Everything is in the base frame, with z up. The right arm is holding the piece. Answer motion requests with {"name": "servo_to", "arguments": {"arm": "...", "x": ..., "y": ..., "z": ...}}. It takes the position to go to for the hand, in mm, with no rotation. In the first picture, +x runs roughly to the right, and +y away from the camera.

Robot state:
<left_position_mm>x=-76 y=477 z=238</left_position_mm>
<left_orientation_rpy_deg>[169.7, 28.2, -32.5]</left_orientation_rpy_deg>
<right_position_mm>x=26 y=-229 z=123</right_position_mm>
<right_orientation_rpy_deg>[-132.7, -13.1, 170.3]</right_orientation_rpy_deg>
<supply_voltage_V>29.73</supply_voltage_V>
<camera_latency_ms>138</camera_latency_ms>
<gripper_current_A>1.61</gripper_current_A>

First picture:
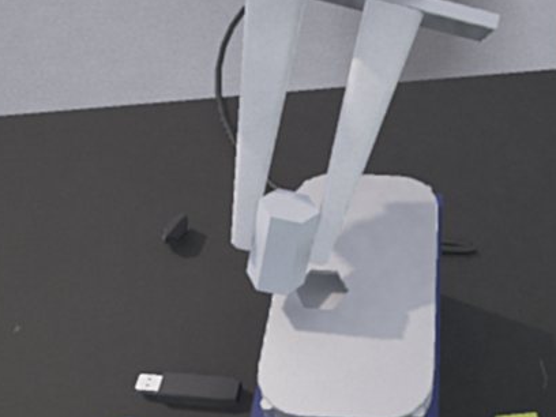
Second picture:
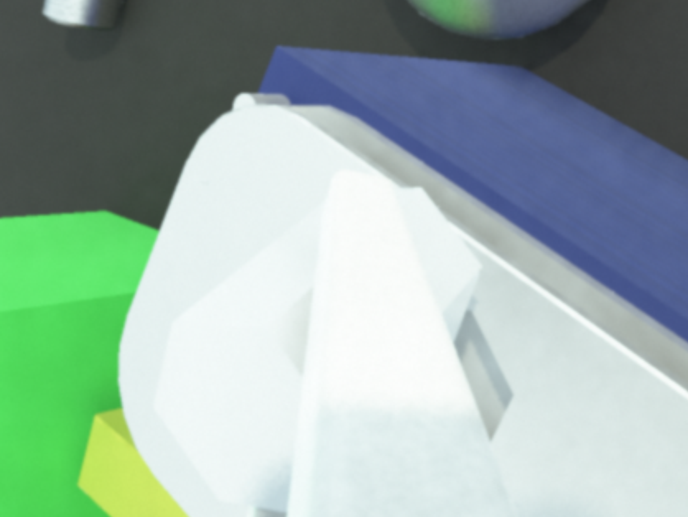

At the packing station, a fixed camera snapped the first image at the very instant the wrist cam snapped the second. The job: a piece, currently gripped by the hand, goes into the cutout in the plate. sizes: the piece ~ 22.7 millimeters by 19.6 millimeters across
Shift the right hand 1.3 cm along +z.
{"name": "servo_to", "arguments": {"arm": "right", "x": 26, "y": -229, "z": 136}}
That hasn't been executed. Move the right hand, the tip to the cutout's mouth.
{"name": "servo_to", "arguments": {"arm": "right", "x": 43, "y": -226, "z": 109}}
